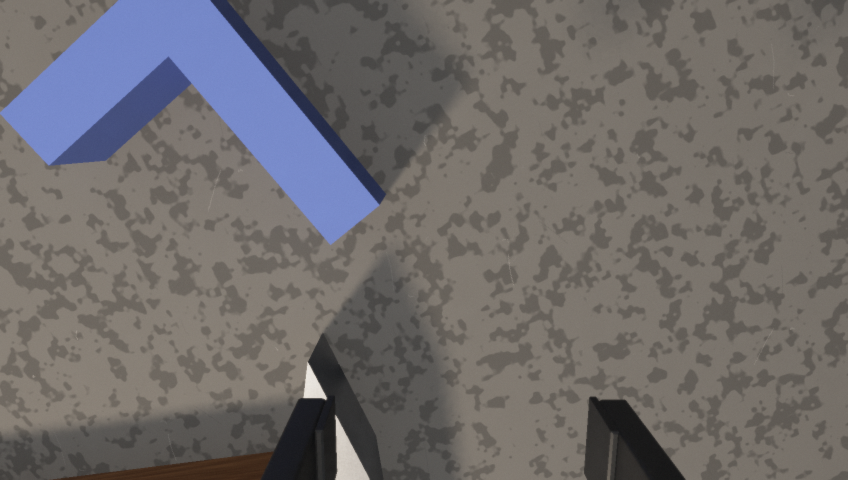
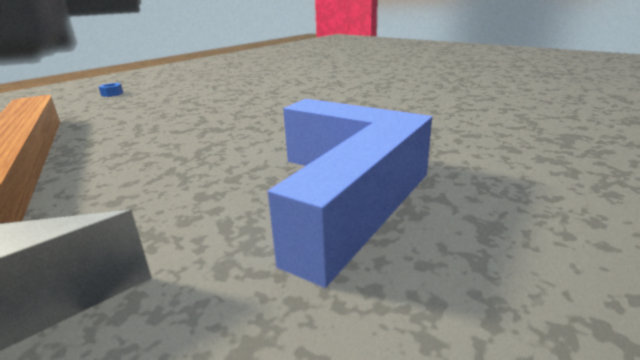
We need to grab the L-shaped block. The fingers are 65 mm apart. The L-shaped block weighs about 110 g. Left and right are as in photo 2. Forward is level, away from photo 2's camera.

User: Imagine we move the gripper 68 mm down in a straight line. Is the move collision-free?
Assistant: Yes.
